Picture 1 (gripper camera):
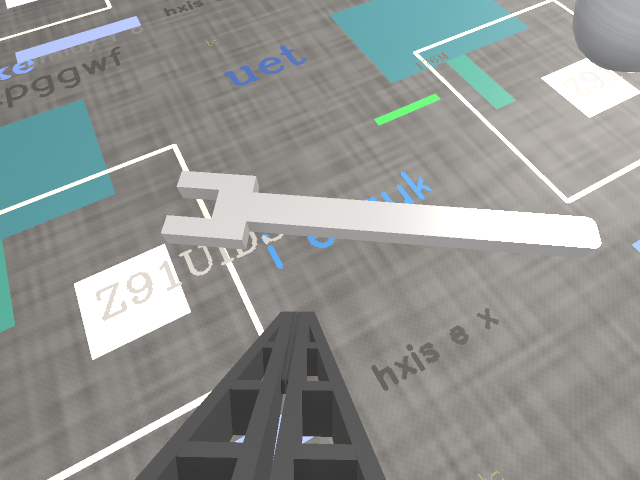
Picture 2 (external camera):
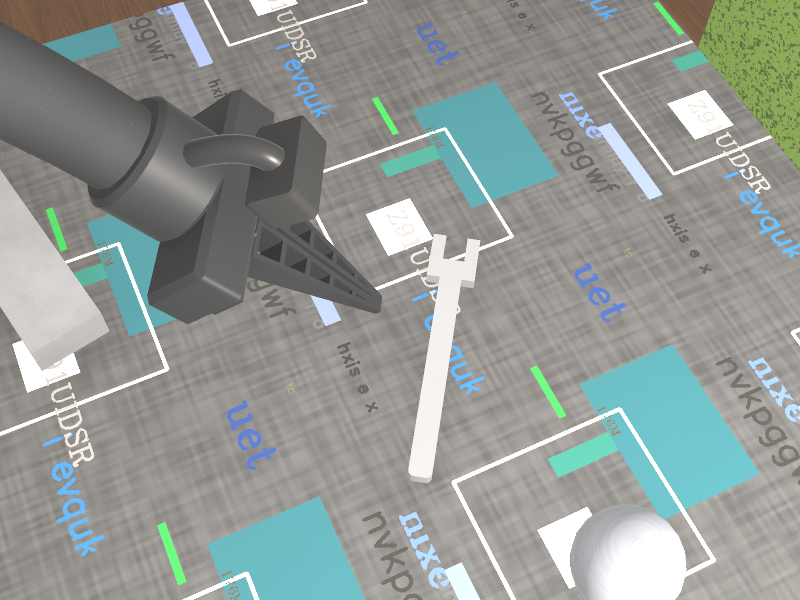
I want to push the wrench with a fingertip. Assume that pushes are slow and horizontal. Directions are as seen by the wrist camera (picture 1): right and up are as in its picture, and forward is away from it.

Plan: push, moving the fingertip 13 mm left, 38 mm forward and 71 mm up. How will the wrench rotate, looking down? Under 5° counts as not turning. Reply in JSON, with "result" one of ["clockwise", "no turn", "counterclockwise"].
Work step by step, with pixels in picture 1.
The push goes from (297, 317) to (273, 139).
In picture 1, it goes mostly up.
The center of mass is at (357, 220).
The push's line passes left of the center of mass.
Pushing up, left of the center of mass, turns it clockwise.
Answer: {"result": "clockwise"}

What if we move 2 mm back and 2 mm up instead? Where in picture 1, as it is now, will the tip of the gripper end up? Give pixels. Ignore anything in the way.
(296, 312)
